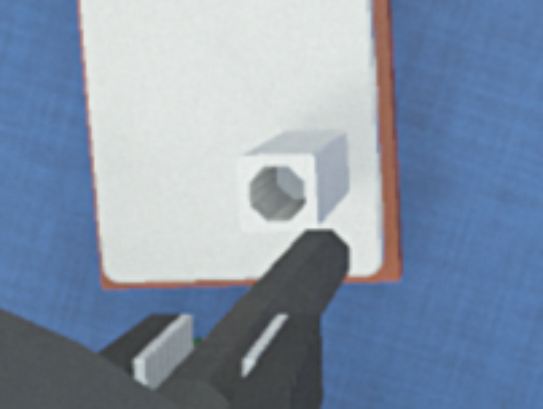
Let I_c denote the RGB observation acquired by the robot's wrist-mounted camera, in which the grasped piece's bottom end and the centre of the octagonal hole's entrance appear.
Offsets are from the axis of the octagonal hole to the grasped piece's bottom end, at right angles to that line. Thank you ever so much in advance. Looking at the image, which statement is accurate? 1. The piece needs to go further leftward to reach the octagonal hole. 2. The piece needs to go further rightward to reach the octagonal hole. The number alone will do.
1

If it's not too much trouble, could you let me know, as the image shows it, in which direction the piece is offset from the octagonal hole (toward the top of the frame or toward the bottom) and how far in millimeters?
Toward the bottom of the frame, 6.7 mm

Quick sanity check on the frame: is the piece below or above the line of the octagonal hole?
Below

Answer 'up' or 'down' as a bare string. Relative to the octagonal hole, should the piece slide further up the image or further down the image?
up
